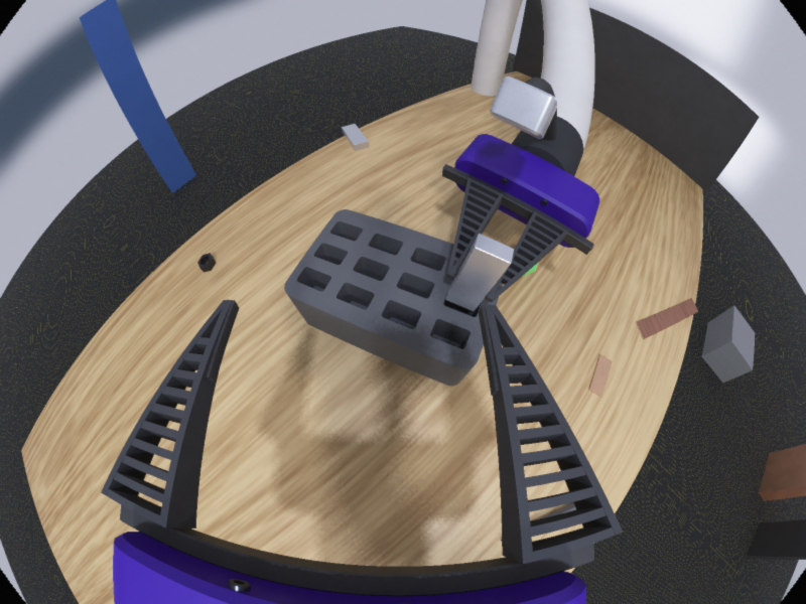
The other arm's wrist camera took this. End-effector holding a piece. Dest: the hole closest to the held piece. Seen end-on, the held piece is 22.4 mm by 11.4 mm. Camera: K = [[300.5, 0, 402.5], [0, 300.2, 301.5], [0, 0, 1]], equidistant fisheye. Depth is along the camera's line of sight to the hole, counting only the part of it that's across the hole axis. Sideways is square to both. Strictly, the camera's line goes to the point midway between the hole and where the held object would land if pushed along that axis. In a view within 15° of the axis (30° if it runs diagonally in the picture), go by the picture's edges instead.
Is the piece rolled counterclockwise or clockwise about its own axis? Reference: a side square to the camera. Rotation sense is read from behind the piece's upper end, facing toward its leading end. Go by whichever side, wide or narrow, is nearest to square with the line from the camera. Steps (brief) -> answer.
Across its leading end, its midline runs from (447, 293) to (475, 305)
Square to the camera, that would run from (448, 290) to (474, 307)
So it's rolled about 13° counterclockwise
Answer: counterclockwise
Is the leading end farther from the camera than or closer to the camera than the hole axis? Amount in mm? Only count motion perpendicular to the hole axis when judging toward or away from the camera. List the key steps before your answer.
Leading end at (461, 299), hole at (462, 303)
Gap along the axis ≈ 2.2 mm
Pushed straight in, it lands at (461, 300)
Its miss has a component of 1.7 px farther from the camera
Scale that way ≈ 1.2 px/mm
Offset = 1.7 / 1.2 = 1.4 mm
Answer: farther, 1.4 mm
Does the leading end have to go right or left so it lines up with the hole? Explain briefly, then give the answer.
Leading end at (461, 299), hole at (462, 303)
Gap along the axis ≈ 2.2 mm
Pushed straight in, it lands at (461, 300)
Its miss has a component of 2.1 px left
Scale that way ≈ 1.37 px/mm
Offset = 2.1 / 1.37 = 1.5 mm
Answer: right
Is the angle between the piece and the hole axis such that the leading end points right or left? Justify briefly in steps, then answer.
Leading end at (461, 299)
50 mm back along its center line: (486, 260)
If it were straight, that would be at (476, 259)
The difference has a component of 10.5 px right
At about 1.7 px/mm, that's 10.5 / 1.7 = 6.2 mm
Its upper end leans asin(6.2 / 50) = 7° that way, so its leading end points left
Answer: left
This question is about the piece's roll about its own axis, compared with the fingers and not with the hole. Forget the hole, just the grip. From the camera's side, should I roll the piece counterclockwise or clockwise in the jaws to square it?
clockwise
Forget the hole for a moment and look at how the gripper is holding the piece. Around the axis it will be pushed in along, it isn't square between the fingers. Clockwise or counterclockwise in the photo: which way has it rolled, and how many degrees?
counterclockwise, 12 degrees
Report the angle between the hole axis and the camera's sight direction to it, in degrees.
29°
